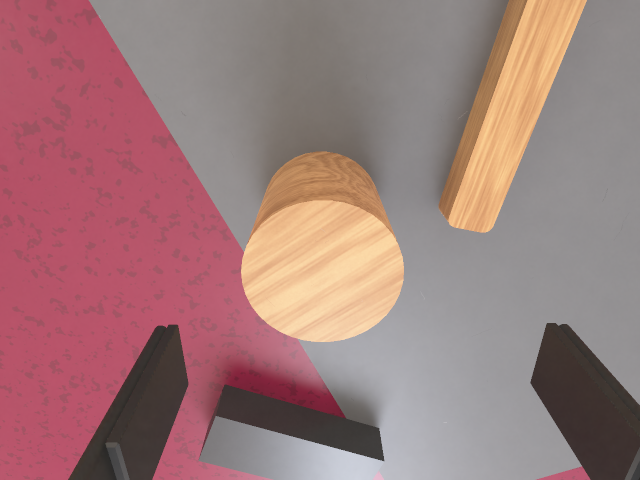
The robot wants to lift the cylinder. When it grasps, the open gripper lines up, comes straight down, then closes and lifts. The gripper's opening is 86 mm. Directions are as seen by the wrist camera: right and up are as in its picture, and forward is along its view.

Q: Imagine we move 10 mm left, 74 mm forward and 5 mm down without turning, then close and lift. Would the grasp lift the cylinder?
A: No.

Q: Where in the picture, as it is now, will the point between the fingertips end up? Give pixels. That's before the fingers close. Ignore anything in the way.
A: (319, 318)

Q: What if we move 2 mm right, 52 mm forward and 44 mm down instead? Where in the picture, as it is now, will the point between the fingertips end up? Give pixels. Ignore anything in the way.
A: (353, 433)

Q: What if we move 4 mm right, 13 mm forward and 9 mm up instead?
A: (369, 309)

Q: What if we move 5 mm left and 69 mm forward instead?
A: (333, 308)

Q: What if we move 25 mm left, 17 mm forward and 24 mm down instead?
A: (267, 421)

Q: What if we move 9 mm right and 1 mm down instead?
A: (396, 357)

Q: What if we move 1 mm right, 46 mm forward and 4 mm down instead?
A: (351, 328)

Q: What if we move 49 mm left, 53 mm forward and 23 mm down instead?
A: (215, 377)
